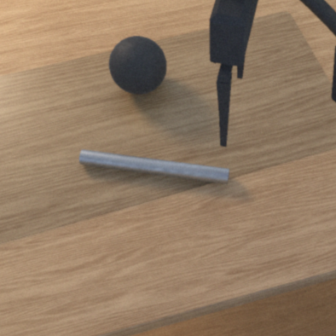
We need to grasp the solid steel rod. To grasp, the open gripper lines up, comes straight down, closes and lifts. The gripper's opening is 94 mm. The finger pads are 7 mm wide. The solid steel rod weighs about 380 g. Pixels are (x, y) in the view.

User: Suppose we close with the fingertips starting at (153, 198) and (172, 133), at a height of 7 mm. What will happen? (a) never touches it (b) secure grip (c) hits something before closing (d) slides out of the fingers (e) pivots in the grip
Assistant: b
